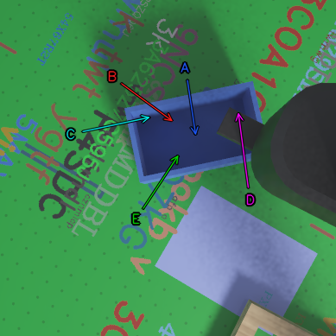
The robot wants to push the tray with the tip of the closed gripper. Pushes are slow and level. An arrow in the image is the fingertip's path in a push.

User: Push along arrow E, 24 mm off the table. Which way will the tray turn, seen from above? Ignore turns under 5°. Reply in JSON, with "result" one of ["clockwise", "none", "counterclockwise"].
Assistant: {"result": "clockwise"}
